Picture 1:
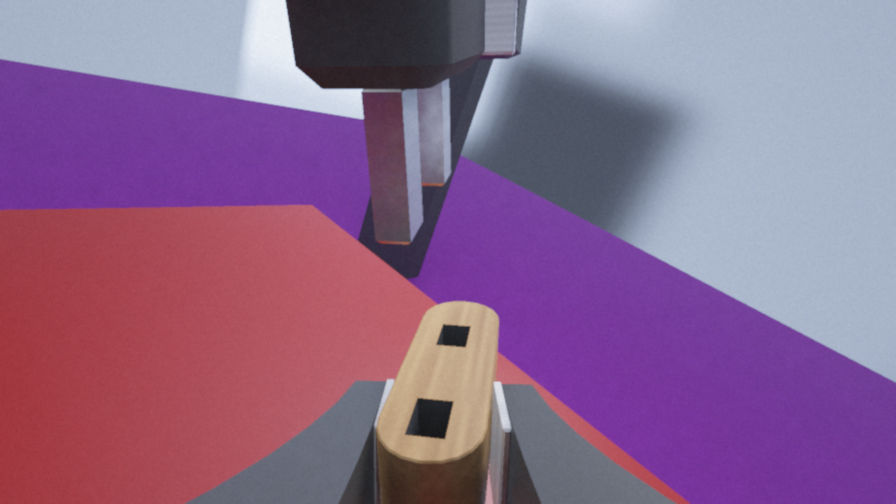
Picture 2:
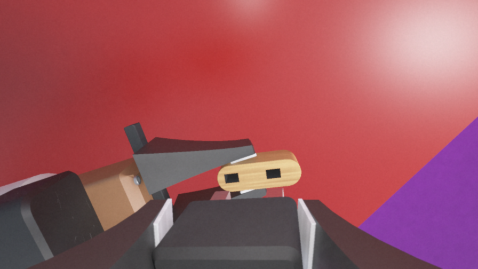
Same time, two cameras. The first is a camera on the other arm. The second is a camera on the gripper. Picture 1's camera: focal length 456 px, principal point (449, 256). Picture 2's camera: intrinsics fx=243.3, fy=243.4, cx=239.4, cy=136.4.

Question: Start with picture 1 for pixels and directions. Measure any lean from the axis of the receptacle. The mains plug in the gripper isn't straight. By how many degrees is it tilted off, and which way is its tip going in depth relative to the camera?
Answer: 5°, tip away from the camera

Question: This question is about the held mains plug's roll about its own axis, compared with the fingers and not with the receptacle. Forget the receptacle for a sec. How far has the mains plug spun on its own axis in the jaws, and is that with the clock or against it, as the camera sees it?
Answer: 9 degrees against the clock

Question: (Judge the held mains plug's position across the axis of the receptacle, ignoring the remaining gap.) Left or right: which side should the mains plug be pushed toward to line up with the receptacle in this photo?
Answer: right

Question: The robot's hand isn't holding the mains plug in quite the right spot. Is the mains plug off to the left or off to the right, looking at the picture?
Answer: It's off to the left.

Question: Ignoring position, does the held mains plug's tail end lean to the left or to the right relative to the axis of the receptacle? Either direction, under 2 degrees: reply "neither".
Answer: neither

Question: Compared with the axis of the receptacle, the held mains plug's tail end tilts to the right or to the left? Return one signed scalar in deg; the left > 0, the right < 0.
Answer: 1
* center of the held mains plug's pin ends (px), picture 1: (420, 203)
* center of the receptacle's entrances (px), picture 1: (443, 370)
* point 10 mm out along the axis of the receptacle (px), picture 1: (443, 313)
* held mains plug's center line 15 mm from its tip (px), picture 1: (415, 87)
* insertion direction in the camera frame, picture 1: [0.00, 0.94, 0.35]
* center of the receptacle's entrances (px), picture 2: (252, 176)
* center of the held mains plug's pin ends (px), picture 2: (248, 193)
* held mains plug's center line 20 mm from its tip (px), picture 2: (240, 220)
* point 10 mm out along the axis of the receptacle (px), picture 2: (251, 183)
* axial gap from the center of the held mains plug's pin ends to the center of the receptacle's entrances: 27 mm
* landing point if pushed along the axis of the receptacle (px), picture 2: (251, 170)
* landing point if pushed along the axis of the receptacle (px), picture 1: (424, 369)

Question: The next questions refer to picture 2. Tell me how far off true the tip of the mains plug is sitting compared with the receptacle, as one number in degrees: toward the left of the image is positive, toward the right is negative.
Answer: -6°

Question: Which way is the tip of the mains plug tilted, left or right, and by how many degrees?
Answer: Right, 6 degrees
